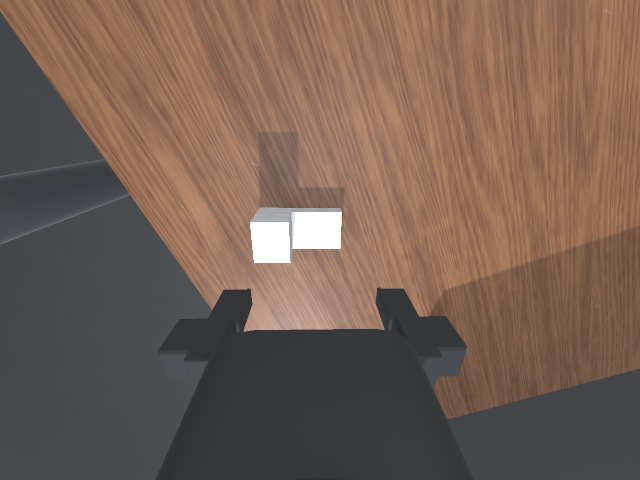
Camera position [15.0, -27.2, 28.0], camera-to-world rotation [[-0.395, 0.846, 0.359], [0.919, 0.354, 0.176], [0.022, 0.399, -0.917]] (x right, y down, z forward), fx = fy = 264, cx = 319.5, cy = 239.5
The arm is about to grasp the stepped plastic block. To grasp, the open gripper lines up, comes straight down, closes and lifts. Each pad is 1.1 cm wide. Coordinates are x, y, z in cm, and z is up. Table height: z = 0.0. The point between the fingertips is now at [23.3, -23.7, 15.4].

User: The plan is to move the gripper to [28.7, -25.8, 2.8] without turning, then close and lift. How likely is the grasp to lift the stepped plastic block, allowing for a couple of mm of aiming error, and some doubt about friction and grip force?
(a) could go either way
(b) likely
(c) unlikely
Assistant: a
